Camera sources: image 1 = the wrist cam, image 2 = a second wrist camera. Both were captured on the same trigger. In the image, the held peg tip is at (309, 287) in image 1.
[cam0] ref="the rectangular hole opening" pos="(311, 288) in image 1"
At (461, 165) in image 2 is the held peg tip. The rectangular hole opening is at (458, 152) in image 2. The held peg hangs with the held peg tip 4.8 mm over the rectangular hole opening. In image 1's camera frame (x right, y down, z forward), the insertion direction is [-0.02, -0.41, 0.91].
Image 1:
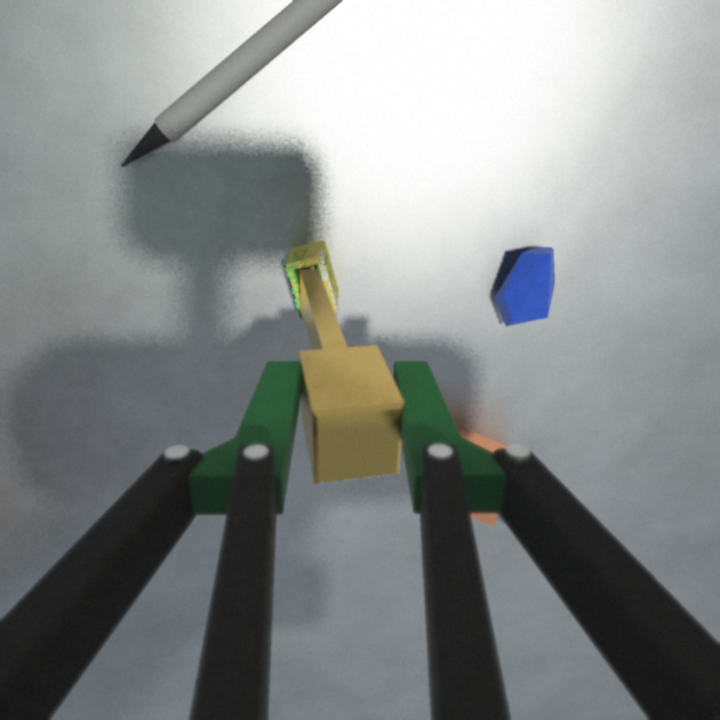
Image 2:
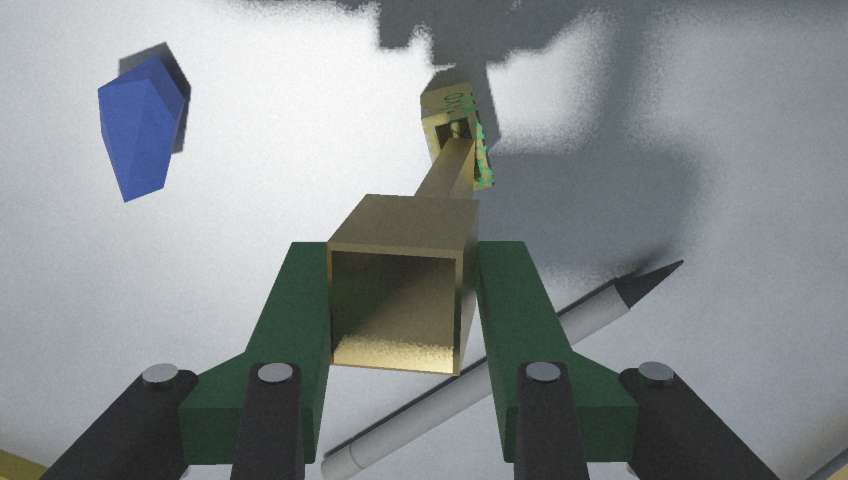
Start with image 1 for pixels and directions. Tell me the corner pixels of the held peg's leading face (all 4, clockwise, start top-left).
(302, 271), (315, 270), (315, 302), (303, 303)

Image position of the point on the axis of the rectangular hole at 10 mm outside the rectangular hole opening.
(310, 296)

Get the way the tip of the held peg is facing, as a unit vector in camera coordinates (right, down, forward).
[-0.19, -0.48, 0.85]

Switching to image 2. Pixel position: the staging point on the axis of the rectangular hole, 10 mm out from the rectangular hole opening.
(460, 164)

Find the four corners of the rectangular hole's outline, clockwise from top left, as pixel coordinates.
(434, 127), (467, 119), (481, 178), (449, 185)

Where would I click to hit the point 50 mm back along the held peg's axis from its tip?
(436, 219)

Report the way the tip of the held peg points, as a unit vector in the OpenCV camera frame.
[0.15, -0.32, 0.94]

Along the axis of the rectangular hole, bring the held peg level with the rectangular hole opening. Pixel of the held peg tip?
(460, 159)

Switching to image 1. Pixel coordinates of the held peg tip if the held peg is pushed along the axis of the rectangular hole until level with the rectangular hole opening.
(309, 283)

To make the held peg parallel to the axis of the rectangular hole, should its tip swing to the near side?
no

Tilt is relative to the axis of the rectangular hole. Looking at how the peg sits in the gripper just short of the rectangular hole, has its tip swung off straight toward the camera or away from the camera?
Its tip has swung 3° toward the camera.

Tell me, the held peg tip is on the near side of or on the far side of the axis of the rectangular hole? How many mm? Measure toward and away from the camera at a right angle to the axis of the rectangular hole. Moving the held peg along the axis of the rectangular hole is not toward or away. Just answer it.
near side, 1.8 mm

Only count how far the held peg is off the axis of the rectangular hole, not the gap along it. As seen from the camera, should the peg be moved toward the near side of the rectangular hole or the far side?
far

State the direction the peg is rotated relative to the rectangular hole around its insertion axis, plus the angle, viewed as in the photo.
clockwise, 14°

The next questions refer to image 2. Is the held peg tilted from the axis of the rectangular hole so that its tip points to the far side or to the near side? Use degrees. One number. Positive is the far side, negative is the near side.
7

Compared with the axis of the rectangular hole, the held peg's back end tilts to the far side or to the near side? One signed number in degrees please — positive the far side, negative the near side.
-7
